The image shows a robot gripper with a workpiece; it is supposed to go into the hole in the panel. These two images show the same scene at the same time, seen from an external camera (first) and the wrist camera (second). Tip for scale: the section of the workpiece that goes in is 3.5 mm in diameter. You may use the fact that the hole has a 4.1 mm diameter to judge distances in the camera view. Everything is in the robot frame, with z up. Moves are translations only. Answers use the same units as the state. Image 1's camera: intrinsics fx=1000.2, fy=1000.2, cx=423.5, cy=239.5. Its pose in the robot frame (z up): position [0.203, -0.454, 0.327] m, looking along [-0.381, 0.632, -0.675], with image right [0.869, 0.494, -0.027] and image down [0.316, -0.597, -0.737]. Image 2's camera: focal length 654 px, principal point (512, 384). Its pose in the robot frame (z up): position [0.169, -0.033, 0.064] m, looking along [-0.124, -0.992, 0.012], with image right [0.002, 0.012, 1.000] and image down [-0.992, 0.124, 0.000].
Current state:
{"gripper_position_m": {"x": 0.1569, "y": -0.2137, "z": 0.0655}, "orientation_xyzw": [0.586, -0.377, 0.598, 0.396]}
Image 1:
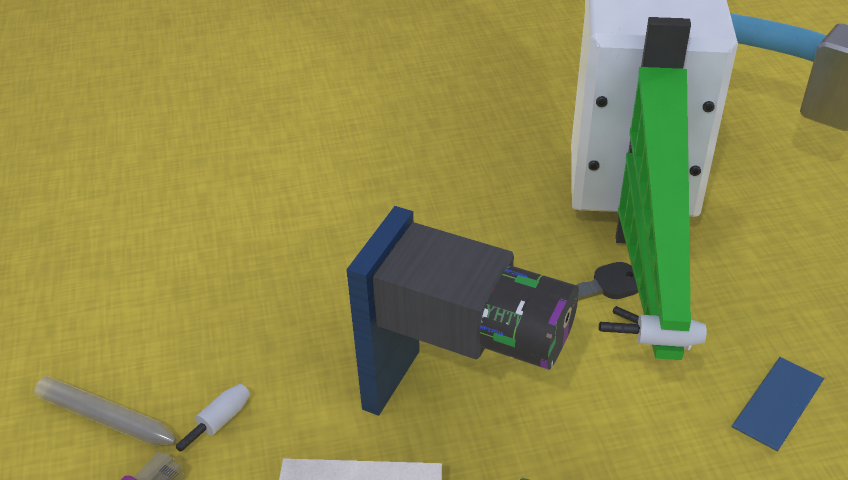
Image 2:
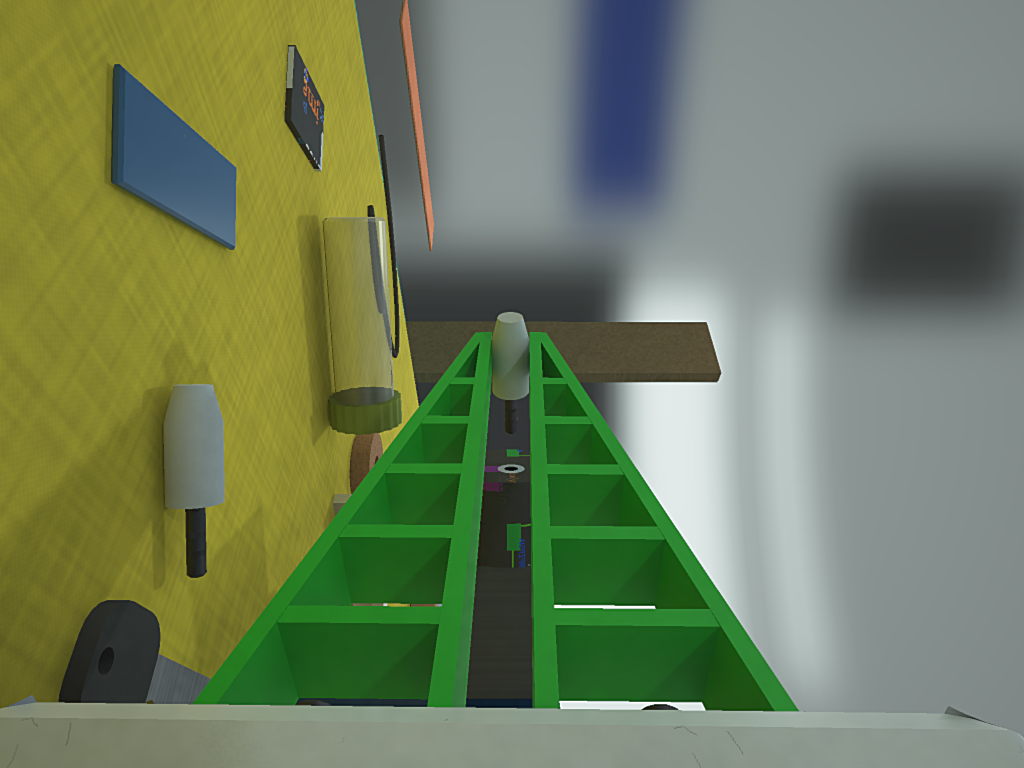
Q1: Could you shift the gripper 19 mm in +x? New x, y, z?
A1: {"x": 0.1759, "y": -0.2137, "z": 0.0655}
